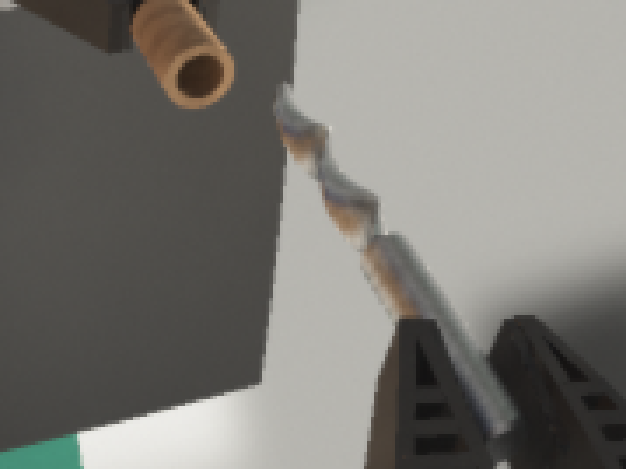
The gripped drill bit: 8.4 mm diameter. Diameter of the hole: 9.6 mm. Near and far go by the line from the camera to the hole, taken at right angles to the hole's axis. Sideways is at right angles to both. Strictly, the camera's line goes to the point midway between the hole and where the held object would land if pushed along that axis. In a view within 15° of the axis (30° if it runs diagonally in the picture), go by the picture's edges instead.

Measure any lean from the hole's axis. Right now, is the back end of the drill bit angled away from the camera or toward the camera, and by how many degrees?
Toward the camera, 6.6 degrees
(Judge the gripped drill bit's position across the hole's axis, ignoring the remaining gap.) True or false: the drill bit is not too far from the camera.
False
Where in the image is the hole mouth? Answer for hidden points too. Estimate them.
(200, 76)
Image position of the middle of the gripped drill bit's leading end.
(281, 101)
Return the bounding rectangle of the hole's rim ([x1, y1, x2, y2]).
[176, 54, 224, 98]
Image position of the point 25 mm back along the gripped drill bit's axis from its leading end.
(331, 173)
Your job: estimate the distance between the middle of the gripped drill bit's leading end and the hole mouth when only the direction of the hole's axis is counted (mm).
7.2
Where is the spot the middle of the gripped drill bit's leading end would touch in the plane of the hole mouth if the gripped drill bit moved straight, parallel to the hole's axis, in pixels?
(266, 81)
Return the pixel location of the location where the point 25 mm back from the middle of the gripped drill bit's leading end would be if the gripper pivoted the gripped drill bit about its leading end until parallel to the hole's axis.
(342, 181)
